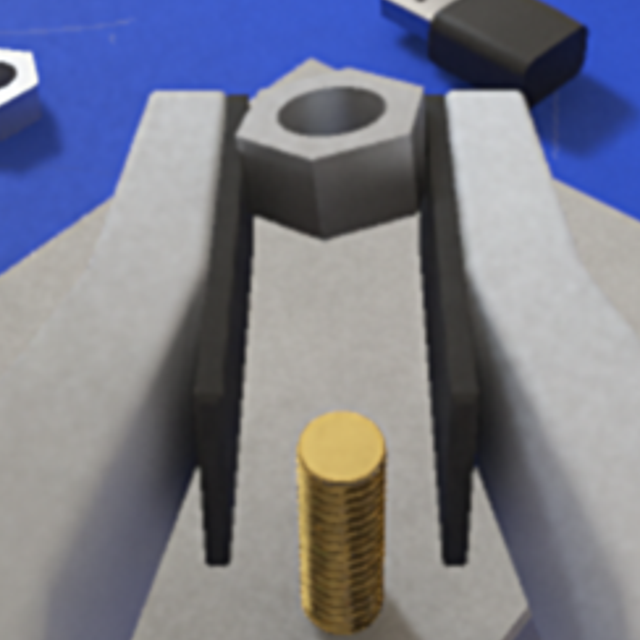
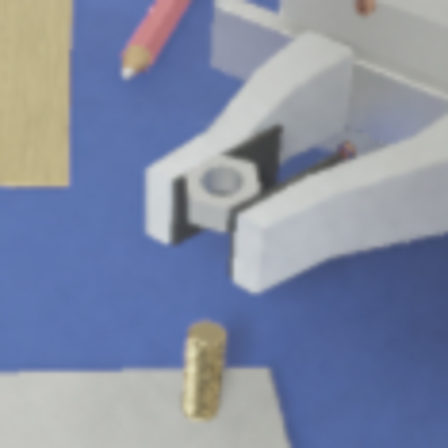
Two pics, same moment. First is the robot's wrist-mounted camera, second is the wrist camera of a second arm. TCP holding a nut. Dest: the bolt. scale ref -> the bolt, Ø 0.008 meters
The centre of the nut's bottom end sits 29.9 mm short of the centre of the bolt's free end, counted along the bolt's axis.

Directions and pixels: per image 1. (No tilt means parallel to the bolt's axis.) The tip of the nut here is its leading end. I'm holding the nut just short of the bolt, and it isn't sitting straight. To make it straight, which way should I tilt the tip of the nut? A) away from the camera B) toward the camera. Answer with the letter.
A
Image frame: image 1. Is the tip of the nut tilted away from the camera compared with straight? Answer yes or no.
no
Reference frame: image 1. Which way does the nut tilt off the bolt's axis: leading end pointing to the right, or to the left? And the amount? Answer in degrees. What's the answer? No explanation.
Right, 6 degrees
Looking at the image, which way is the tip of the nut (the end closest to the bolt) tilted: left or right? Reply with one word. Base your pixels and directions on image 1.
right
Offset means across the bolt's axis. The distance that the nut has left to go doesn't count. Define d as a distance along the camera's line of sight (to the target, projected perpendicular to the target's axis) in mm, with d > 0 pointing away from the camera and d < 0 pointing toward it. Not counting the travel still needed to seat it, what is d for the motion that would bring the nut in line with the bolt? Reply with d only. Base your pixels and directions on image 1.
1.2
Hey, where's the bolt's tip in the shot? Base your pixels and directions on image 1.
(341, 445)
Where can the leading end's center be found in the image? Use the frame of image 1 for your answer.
(341, 191)
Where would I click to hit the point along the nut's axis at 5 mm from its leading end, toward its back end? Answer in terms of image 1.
(334, 132)
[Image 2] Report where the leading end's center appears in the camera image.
(221, 206)
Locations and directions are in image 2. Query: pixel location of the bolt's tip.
(207, 331)
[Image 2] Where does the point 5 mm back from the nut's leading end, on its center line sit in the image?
(221, 187)
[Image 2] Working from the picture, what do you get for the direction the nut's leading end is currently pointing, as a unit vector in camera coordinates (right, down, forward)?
[0.13, 0.65, 0.75]
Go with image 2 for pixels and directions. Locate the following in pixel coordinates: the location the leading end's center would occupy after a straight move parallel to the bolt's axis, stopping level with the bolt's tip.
(210, 329)
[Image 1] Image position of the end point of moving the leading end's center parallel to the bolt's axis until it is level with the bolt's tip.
(342, 456)
